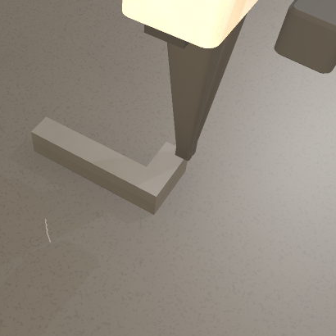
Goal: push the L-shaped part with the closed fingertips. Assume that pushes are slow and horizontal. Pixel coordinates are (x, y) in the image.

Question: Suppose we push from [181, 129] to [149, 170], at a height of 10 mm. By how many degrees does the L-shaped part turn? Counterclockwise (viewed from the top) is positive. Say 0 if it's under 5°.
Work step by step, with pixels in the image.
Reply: In the image, it goes mostly down.
The center of mass is at [112, 165].
The push's line passes right of the center of mass.
Pushing down, right of the center of mass, turns it clockwise.
Answer: -20
